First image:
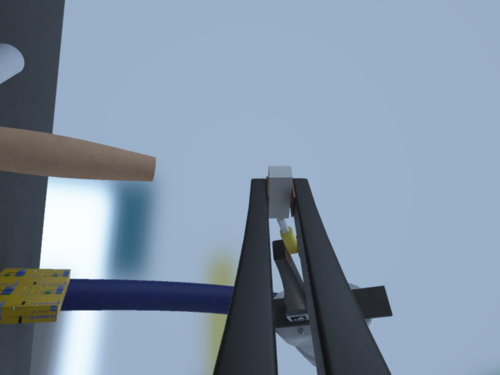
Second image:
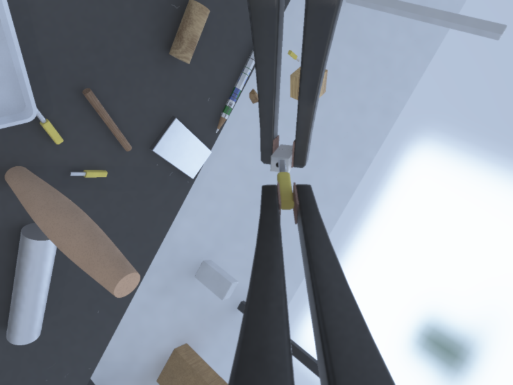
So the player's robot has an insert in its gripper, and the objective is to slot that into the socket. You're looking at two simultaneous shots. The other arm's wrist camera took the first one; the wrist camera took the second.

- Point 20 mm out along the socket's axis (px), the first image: (275, 241)
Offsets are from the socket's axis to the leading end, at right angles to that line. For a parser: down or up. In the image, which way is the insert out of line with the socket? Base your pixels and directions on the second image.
up
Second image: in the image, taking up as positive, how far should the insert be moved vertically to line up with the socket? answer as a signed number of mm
-2.6 mm
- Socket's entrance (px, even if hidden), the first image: (277, 212)
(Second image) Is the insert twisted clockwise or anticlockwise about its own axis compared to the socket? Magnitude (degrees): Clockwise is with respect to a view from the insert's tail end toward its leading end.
Hard to tell from this view: probably between 14° clockwise and 21° anticlockwise. A closer look or another angle would help.
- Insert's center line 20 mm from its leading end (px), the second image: (284, 185)
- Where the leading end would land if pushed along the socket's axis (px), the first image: (280, 216)
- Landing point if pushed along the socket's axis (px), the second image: (282, 160)
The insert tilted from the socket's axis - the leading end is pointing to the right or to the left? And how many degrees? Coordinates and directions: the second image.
16° left
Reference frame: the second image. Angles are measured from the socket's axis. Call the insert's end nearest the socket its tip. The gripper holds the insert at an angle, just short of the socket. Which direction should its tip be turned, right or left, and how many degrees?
Right, 16 degrees
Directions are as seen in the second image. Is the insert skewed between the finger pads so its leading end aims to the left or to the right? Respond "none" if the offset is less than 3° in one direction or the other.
none
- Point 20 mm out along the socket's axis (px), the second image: (270, 178)
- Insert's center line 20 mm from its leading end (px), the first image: (288, 237)
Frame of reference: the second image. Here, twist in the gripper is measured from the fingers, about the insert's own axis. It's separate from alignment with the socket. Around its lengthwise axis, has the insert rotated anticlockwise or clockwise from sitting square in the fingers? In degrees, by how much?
Unclear from this view: probably between 10° clockwise and 25° anticlockwise. I'd look again from closer, or from another side.
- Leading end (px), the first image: (280, 218)
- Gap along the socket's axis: 1.4 mm
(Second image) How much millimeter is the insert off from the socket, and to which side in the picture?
1.3 mm to the right
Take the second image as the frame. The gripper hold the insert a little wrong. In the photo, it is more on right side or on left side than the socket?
Right side
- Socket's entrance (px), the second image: (279, 165)
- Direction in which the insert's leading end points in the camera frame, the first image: [-0.28, -0.56, -0.78]
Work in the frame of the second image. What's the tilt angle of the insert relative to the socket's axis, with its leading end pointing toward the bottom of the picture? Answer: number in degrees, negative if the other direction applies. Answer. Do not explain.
-14
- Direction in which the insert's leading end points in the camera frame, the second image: [0.00, -0.62, 0.79]
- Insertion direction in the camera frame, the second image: [0.28, -0.39, 0.88]
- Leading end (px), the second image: (281, 161)
